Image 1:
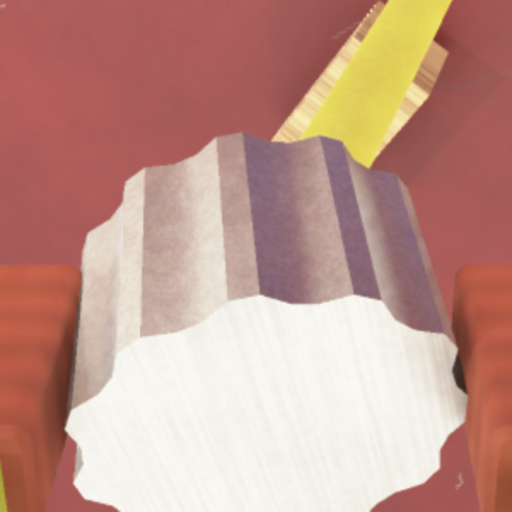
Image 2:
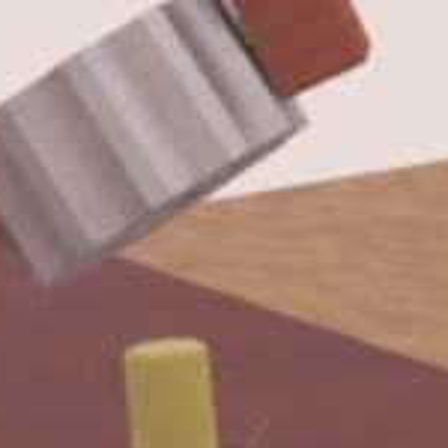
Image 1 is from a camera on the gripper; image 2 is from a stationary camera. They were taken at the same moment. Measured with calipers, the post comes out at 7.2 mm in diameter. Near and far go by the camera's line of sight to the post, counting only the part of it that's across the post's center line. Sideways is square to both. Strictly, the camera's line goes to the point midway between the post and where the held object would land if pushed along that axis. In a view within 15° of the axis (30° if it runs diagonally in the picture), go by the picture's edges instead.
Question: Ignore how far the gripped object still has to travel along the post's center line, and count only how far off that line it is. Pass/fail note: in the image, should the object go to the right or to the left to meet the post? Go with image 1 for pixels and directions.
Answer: To the right

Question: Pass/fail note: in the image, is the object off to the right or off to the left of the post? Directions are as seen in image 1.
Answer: Off to the left

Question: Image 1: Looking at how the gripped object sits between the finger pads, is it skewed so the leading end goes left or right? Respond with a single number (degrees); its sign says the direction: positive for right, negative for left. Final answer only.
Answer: -8

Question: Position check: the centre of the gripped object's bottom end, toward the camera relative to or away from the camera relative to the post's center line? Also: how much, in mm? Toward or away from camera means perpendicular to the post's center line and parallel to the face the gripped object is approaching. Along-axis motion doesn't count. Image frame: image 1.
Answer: Away, 1.5 mm

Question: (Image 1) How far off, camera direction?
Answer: 1.5 mm too far from the camera.

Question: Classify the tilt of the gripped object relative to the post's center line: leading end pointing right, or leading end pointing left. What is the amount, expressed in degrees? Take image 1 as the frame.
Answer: Left, 29 degrees
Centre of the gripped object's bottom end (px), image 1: x=255, y=260
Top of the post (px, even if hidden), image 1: x=322, y=174
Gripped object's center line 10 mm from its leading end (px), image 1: x=267, y=371
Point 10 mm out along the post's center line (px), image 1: x=284, y=242
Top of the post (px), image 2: x=164, y=347
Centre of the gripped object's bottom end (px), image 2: x=171, y=209
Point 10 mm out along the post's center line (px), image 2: x=152, y=235
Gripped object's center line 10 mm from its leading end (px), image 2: x=109, y=113
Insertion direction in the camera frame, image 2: [0.13, 0.97, 0.19]
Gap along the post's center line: 12.0 mm
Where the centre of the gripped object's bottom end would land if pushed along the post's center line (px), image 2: x=185, y=343
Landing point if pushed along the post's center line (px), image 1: x=304, y=178

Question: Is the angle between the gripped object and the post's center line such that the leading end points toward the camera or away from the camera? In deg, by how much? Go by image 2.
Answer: Toward, 13 degrees

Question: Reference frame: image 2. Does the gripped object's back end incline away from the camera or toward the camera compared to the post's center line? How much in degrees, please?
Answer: Away, 13 degrees
